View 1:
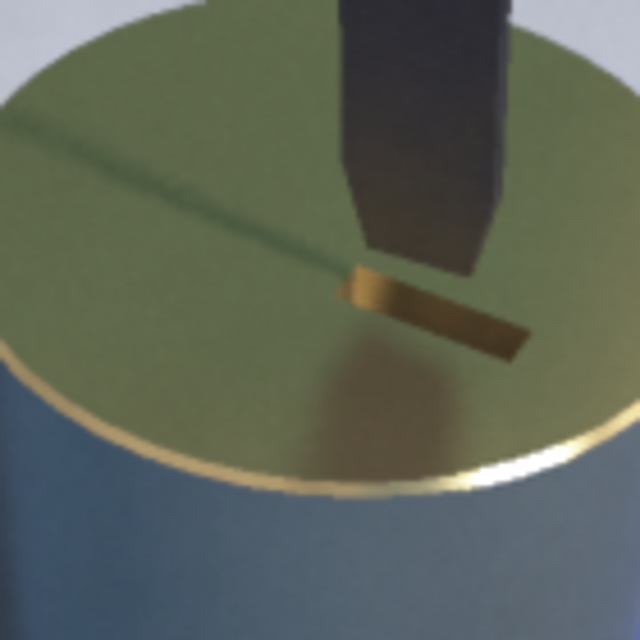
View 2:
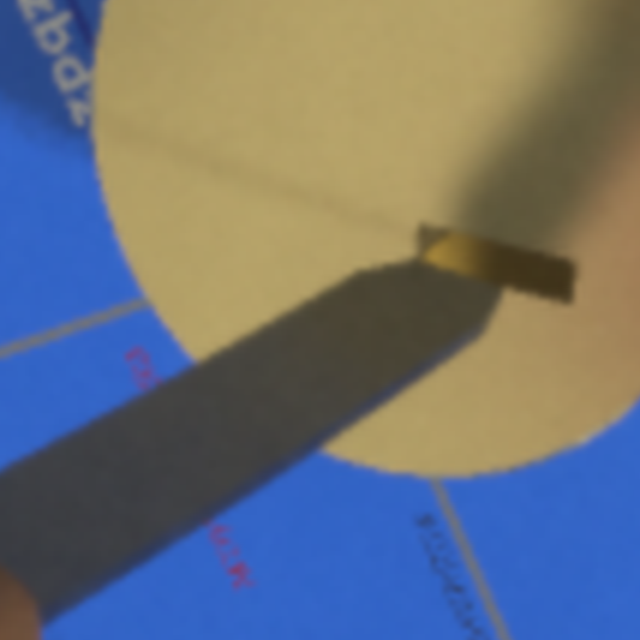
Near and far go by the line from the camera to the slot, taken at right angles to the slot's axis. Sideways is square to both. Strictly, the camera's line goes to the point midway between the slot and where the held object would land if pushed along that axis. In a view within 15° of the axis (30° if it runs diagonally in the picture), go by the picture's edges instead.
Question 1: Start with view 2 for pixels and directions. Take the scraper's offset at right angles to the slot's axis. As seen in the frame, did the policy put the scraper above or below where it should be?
Above
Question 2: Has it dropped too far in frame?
No
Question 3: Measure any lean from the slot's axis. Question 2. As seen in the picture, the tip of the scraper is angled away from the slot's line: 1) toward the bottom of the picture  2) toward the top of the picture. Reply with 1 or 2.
1
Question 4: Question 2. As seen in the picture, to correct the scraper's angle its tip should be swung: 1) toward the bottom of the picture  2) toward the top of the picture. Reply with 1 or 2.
2
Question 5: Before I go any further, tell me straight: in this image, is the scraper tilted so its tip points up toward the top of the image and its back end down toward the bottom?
No
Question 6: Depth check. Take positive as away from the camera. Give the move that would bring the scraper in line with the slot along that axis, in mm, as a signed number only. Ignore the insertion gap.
-1.0
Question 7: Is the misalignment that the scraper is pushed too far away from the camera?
Yes
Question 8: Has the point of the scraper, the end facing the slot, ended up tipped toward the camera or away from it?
Toward the camera
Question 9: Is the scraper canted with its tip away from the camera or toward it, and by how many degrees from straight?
Tip toward the camera, 3°
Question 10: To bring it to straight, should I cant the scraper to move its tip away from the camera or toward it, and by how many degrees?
Tip away from the camera, 3°
